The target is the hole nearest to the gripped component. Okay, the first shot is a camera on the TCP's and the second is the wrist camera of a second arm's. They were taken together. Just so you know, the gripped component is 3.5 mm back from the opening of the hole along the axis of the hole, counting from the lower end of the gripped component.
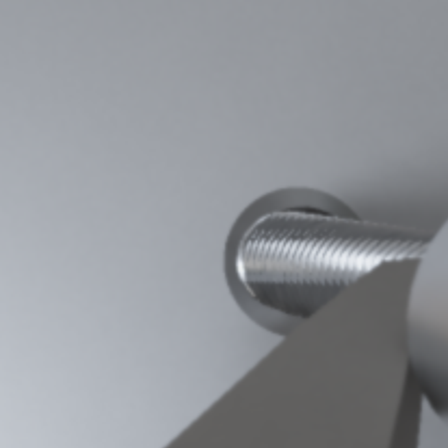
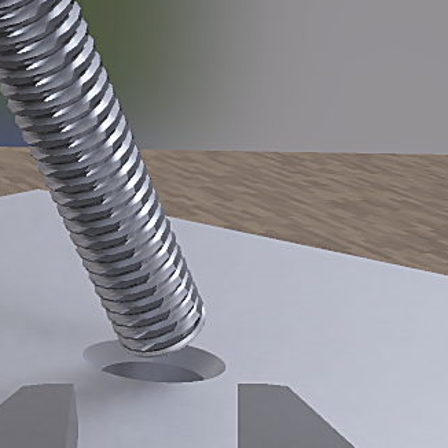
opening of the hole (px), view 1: (299, 262)
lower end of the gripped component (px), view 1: (284, 259)
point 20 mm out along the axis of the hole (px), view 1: (242, 273)
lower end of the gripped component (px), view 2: (164, 329)
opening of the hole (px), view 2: (154, 360)
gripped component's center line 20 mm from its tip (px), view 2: (96, 177)
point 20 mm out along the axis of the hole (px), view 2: (171, 174)
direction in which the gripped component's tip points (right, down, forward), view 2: [0.30, 0.68, 0.67]
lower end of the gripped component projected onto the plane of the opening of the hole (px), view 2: (161, 360)
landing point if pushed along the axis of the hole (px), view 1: (293, 258)

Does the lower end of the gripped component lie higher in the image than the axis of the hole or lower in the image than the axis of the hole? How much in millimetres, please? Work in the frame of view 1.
0.5 mm higher

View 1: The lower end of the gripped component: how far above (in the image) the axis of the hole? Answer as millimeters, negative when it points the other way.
+0.5

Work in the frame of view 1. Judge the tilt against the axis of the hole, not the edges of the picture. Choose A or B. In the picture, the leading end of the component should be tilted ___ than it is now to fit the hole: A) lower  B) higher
A

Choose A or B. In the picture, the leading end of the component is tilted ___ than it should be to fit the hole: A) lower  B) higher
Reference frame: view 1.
B

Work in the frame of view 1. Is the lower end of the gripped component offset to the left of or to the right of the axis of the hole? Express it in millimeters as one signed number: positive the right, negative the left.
-0.6

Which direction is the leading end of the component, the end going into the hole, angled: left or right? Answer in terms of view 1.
left

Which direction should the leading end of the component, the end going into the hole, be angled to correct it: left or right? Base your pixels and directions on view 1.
right

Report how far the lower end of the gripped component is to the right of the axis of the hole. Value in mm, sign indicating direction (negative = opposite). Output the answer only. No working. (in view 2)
+0.7
